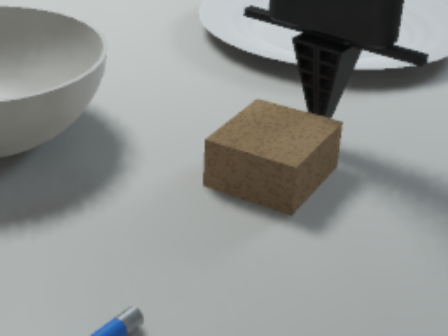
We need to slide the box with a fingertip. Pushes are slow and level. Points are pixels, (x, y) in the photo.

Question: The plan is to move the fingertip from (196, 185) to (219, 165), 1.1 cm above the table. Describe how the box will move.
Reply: It slides, and turns clockwise by about 15° (seen from above).
